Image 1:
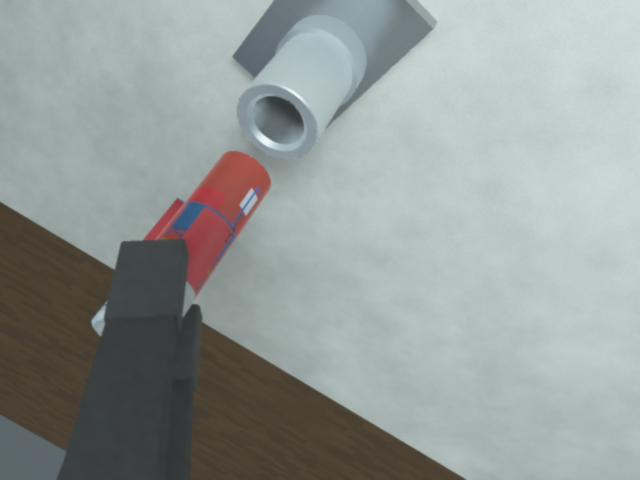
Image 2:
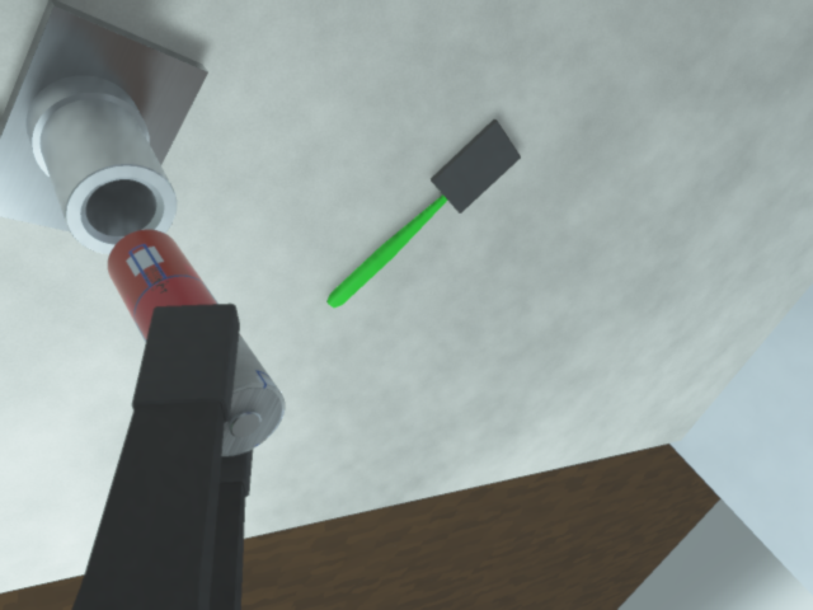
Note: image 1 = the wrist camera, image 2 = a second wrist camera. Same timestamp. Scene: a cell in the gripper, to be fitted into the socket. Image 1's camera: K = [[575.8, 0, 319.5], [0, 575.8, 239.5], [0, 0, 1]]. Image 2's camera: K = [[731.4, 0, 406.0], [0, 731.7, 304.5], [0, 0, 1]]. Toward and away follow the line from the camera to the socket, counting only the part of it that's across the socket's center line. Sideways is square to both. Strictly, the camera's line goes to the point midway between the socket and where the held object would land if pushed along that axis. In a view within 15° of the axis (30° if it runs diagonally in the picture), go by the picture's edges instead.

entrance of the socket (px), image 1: [276, 123]
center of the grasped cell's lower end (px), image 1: [245, 172]
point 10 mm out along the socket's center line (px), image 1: [264, 139]
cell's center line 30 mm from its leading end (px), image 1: [195, 241]
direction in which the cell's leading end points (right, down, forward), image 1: [0.41, -0.72, 0.56]
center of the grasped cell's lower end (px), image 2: [144, 260]
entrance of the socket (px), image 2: [123, 211]
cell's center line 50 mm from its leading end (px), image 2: [215, 376]
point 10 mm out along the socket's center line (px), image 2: [132, 232]
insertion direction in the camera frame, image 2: [-0.48, -0.63, 0.61]
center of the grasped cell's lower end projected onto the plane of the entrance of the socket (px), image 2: [119, 205]
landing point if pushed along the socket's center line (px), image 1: [277, 129]
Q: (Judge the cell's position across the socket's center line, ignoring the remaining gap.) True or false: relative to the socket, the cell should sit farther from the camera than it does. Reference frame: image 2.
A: True
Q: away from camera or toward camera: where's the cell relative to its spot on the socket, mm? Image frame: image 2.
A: toward camera, 2.3 mm
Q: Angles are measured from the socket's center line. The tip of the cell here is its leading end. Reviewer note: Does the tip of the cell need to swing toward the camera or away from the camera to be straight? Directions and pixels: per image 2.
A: The tip needs to swing 6.0° toward the camera.
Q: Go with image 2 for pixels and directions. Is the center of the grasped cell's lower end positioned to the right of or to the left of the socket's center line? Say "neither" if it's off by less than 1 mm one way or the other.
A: neither
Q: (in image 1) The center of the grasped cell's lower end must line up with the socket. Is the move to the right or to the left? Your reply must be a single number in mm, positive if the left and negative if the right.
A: +1.6
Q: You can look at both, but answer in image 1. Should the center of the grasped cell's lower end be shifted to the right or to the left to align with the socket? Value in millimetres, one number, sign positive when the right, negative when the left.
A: -1.6
